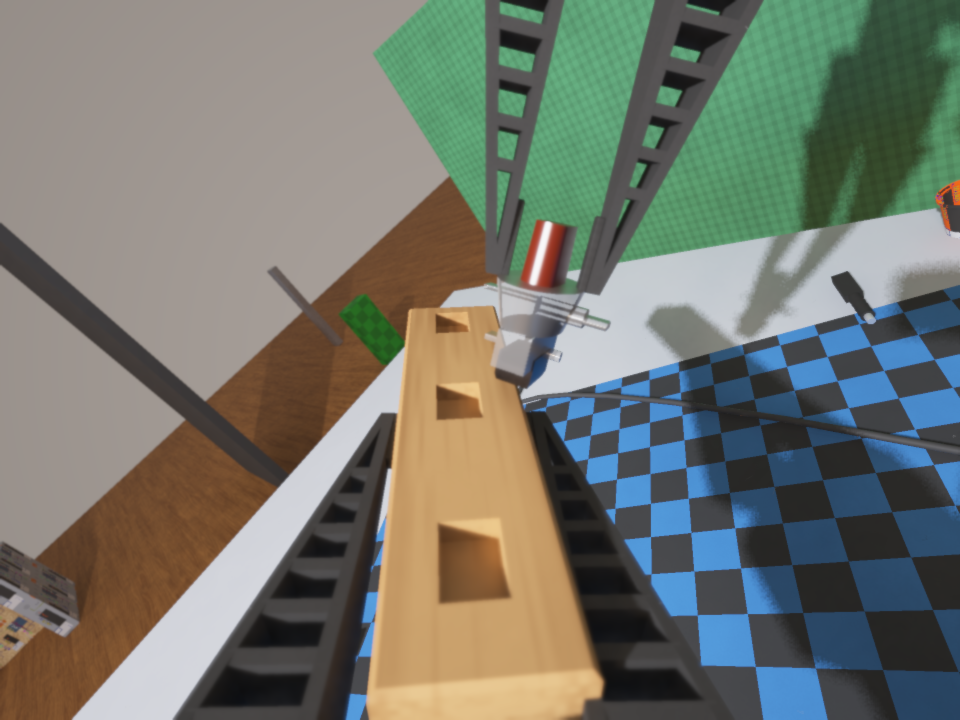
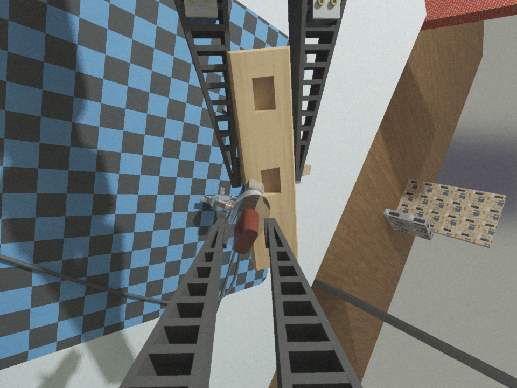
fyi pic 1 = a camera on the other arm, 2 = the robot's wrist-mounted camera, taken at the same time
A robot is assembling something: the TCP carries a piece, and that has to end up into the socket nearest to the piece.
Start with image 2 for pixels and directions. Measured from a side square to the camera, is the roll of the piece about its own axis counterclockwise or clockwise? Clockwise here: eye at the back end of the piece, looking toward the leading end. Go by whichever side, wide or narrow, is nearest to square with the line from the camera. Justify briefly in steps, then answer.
Across its leading end, its midline runs from (240, 192) to (253, 196)
Square to the camera, that would run from (239, 194) to (254, 194)
So it's rolled about 22° clockwise
Answer: Clockwise
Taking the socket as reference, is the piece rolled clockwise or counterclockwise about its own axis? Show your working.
Across its leading end, its midline runs from (240, 192) to (253, 196)
Matched to the socket, that would run from (239, 195) to (254, 193)
So it's rolled about 29° clockwise
Answer: Clockwise
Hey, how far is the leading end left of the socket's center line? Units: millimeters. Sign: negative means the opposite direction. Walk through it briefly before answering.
Leading end at (246, 194), socket at (271, 181)
Gap along the axis ≈ 4.5 mm
Pushed straight in, it lands at (245, 191)
Its miss has a component of 25.8 px left
Scale that way ≈ 1.4 px/mm
Offset = 25.8 / 1.4 = 18.4 mm
Answer: 18.4
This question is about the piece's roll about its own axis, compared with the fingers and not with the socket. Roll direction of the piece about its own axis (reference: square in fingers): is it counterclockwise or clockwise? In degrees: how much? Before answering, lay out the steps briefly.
Across its leading end, its midline runs from (240, 192) to (253, 196)
Square in the fingers, that would run from (239, 194) to (254, 194)
So it's rolled about 25° clockwise
Answer: 25 deg clockwise
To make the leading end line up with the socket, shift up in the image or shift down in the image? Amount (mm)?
5.7 mm up
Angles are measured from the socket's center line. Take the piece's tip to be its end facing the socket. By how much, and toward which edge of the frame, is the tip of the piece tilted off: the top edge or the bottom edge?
9° toward the top edge
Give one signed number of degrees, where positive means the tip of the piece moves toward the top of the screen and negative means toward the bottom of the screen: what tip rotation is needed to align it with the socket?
-9
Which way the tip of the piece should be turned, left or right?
It should be turned to the left.
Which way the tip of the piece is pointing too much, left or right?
It points too much to the right.
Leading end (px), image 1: (519, 377)
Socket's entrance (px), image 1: (458, 400)
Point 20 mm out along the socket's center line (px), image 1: (456, 339)
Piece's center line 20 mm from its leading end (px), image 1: (535, 314)
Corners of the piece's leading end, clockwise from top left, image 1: (495, 378), (513, 366), (541, 376), (526, 389)
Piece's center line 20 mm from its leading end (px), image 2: (246, 212)
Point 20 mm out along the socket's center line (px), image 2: (280, 193)
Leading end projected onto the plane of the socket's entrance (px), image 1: (519, 390)
